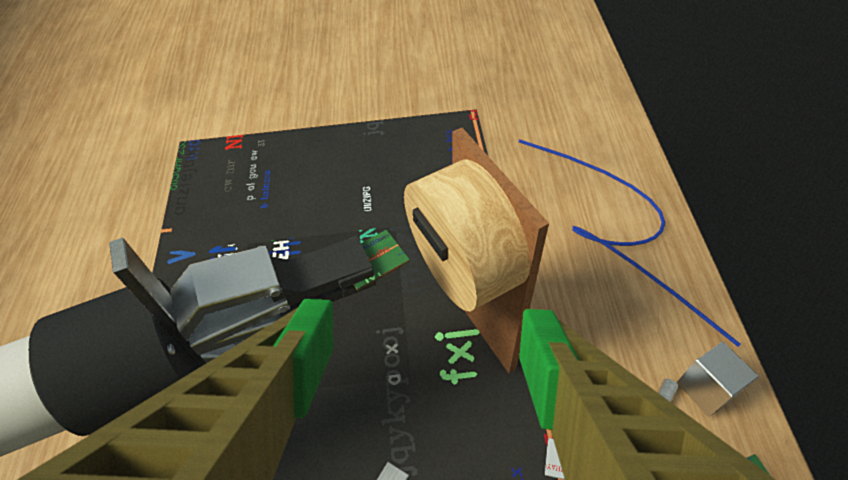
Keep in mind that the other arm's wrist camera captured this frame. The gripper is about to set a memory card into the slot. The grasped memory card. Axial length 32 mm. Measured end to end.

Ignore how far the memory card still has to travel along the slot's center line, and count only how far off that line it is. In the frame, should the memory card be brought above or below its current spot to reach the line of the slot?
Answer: Below

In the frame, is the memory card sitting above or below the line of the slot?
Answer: Above

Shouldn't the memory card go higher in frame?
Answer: No

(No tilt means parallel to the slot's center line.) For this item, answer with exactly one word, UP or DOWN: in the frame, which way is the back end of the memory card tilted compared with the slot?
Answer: DOWN

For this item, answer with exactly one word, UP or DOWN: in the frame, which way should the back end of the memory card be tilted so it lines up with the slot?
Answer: UP

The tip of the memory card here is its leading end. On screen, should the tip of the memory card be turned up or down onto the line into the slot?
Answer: down
